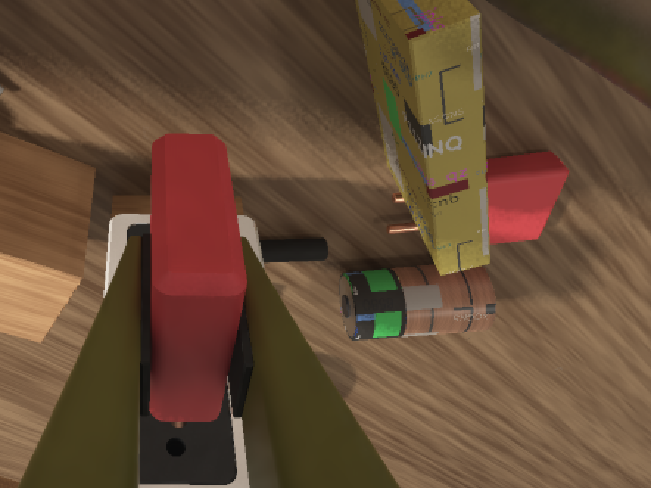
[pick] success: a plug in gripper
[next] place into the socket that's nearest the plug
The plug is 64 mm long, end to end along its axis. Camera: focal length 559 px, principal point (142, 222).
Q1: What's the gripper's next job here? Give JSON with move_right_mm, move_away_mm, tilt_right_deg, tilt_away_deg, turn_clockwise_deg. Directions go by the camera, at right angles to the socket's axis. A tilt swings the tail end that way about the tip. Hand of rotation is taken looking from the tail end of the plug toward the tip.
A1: {"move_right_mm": 0.0, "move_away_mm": -0.3, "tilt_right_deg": 0, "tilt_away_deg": 0, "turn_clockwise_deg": 0}
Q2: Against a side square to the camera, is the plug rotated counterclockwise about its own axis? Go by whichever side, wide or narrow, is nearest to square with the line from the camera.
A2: Yes
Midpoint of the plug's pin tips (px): (177, 384)
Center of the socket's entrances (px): (174, 412)
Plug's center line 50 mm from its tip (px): (189, 248)
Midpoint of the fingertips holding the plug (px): (185, 261)
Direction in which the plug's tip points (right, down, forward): [0.00, 0.72, 0.70]
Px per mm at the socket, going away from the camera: 3.5
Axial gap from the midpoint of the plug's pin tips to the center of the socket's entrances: 14.3 mm
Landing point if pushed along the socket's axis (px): (174, 411)
